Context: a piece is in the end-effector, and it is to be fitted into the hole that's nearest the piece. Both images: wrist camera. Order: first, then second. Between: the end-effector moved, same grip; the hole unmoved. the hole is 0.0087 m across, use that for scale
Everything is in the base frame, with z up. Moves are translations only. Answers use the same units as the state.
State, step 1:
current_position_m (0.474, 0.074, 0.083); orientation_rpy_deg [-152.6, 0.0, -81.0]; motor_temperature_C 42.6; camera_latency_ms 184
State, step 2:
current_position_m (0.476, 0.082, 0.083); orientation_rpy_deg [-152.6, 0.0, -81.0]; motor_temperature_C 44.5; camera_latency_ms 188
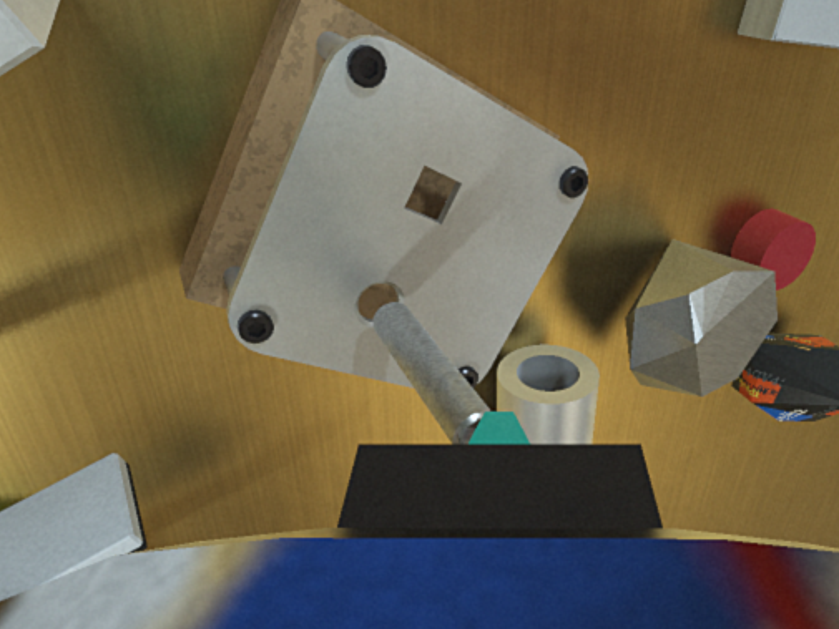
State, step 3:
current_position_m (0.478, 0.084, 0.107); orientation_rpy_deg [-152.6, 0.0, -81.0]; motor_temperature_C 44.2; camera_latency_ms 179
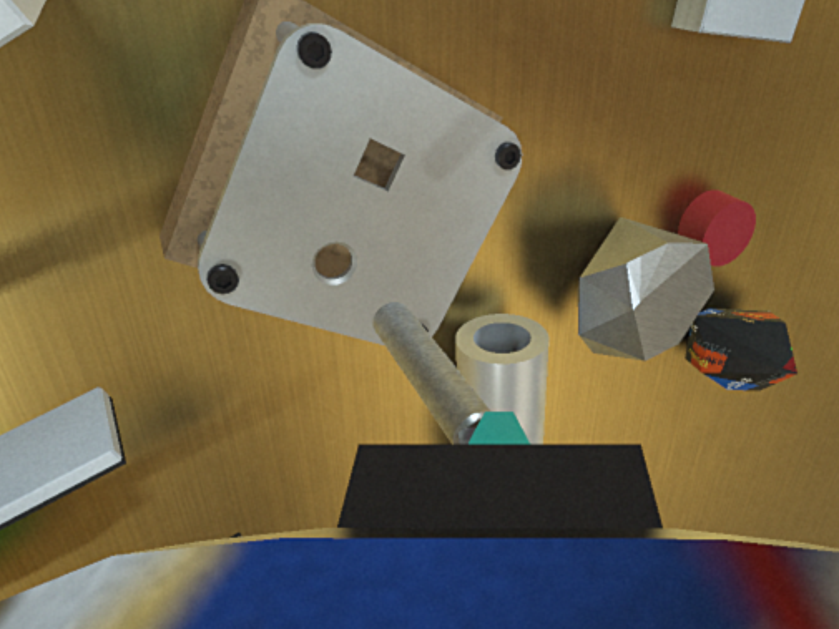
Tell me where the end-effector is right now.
(0.478, 0.084, 0.107)
